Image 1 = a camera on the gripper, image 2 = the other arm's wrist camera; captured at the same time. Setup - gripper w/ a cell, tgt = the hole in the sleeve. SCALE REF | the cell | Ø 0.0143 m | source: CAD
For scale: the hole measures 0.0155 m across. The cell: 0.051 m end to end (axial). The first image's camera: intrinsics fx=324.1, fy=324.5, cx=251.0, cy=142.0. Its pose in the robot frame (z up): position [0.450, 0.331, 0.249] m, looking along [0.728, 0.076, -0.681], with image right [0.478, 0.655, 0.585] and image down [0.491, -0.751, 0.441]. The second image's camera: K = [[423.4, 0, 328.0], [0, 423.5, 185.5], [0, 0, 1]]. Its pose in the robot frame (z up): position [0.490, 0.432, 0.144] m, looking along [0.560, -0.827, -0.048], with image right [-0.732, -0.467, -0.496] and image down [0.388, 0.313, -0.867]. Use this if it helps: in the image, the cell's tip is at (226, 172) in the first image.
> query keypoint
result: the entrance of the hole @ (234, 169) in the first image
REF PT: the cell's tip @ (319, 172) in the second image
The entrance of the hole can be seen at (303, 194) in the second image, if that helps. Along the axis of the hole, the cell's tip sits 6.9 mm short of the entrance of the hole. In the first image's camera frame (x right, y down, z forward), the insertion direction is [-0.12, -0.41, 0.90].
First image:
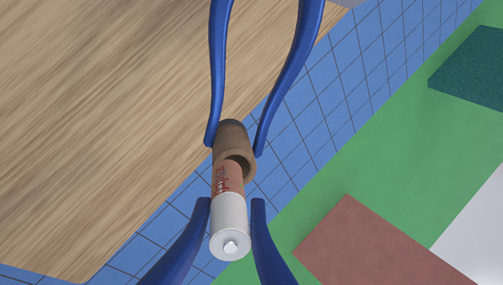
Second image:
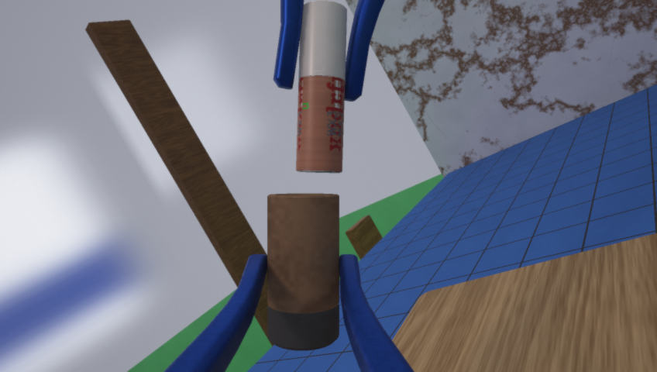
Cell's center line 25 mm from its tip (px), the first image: (228, 202)
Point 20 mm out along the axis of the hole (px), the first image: (238, 191)
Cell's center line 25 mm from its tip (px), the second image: (321, 91)
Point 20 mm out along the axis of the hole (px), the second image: (303, 130)
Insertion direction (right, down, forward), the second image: [0.00, 1.00, 0.02]
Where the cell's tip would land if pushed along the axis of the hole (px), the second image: (319, 194)
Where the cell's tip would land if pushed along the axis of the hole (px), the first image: (226, 165)

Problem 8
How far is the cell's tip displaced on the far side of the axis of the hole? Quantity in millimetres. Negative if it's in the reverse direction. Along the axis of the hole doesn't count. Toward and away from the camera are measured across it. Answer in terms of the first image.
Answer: -3.0

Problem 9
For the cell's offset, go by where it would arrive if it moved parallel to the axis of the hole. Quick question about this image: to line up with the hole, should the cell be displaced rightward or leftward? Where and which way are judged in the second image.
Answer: It should be displaced leftward.

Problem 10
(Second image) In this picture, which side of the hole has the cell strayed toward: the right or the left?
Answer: It has strayed toward the right.

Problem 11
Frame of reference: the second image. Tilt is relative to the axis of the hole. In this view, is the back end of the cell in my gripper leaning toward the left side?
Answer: No
